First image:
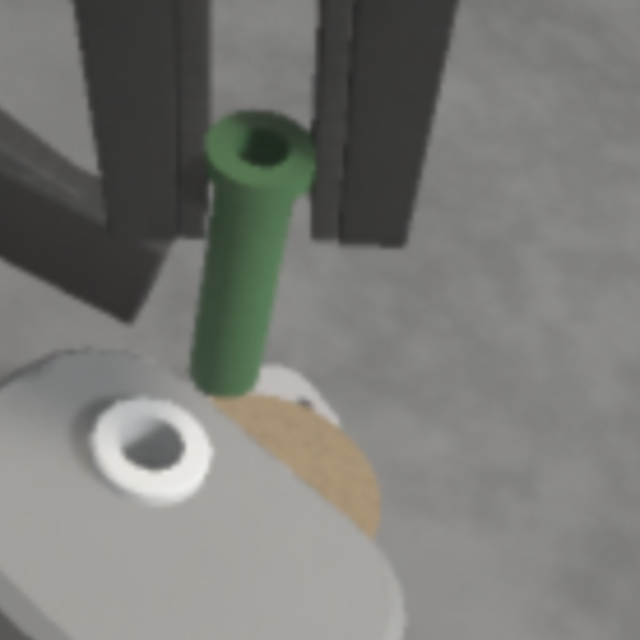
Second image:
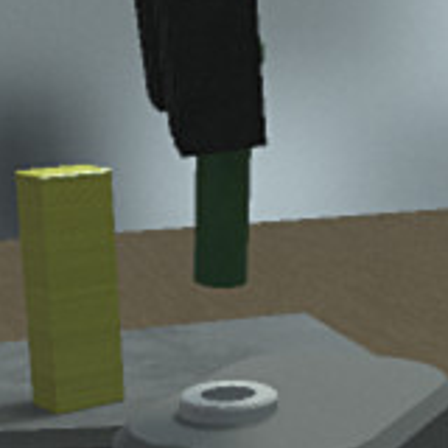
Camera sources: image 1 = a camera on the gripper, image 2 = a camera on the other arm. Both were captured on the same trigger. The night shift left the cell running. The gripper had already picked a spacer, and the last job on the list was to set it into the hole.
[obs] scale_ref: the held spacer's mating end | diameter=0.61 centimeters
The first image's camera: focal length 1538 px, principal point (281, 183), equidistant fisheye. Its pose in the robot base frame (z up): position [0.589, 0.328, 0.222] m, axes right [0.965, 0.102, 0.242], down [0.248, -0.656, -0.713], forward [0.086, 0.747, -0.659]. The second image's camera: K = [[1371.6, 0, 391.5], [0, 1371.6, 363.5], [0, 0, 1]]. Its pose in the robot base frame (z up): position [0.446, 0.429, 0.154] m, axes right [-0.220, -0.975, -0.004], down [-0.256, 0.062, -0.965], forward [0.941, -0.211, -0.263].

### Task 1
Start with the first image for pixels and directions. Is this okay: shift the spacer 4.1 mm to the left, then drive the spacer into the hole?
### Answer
Not yet. Swing the spacer's top 6° to the right and 3° further from the camera, pivoting on its leading end. Then make that move, and guide it straight in.
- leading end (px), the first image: (224, 370)
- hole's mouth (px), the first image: (151, 443)
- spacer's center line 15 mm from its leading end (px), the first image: (243, 254)
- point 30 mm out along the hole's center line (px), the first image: (221, 216)
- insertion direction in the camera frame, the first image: [-0.24, 0.71, 0.66]
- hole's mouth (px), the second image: (228, 393)
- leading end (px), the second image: (220, 280)
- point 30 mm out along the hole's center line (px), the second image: (218, 126)
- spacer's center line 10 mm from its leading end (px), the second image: (222, 194)
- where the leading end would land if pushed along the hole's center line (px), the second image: (224, 383)
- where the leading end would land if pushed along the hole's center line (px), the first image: (195, 453)
